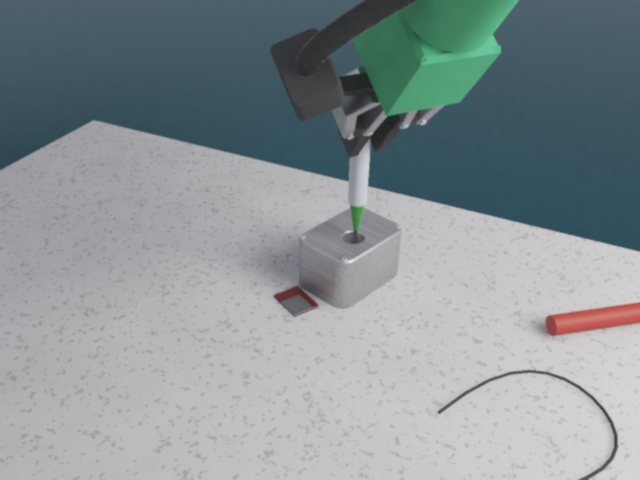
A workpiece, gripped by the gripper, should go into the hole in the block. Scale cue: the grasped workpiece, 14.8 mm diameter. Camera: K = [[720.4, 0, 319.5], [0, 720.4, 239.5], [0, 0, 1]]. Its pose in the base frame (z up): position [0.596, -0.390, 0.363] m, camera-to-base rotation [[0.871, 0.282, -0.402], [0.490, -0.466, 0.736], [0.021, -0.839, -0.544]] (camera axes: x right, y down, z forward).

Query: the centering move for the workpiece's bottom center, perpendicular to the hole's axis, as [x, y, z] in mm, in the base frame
[-1.5, -0.8, 0.0]
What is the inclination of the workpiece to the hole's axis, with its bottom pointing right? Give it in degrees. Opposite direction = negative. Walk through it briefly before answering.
Bottom at (355, 237)
50 mm back along its center line: (358, 183)
If it were straight, that would be at (358, 183)
The difference has a component of 0.1 px left
At about 1.29 px/mm, that's 0.1 / 1.29 = 0.1 mm
Its tail end leans asin(0.1 / 50) = 0° that way
=> 0
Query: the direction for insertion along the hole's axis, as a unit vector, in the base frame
[0.00, 0.00, -1.00]
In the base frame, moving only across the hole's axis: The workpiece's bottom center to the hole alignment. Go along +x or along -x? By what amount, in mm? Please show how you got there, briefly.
Move right ≈ -1.7 mm, along [0.90, 0.43, 0.00]
Move to the far side ≈ -0.1 mm, along [-0.43, 0.90, 0.00]
x: -1.7 × 0.9 + -0.1 × -0.43 = -1.5 mm
=> -x, 1.5 mm
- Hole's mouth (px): (353, 237)
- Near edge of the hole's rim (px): (352, 243)
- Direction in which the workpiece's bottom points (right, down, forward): [-0.02, 0.84, 0.54]
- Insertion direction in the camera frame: [-0.02, 0.84, 0.54]
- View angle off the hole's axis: 57°
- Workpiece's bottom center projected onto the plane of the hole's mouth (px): (355, 237)
